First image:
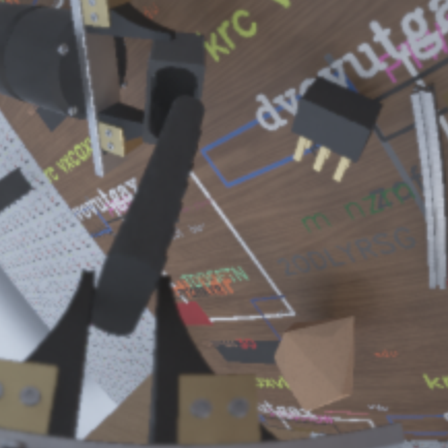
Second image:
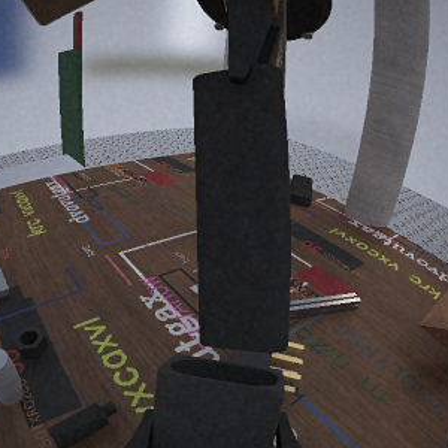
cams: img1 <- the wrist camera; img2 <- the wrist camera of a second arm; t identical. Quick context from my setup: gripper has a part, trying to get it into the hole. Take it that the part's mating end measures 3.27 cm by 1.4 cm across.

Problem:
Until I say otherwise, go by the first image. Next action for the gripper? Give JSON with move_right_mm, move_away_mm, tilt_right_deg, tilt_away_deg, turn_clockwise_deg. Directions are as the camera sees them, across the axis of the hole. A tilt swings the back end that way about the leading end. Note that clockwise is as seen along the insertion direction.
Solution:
{"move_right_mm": -5.0, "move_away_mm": -5.2, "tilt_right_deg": 7, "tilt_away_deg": 6, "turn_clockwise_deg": -10}
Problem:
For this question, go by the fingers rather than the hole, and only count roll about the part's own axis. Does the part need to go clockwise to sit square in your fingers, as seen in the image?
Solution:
No
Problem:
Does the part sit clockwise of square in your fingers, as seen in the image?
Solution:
Yes
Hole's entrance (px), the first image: (172, 106)
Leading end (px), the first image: (181, 130)
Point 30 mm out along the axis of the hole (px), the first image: (167, 146)
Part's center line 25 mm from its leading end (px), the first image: (171, 159)
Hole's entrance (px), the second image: (224, 371)
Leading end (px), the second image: (243, 343)
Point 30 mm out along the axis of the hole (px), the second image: (234, 288)
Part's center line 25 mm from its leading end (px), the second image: (243, 275)
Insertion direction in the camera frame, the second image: [-0.11, 0.99, 0.07]
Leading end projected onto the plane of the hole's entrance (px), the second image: (239, 369)
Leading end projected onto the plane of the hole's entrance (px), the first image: (182, 117)
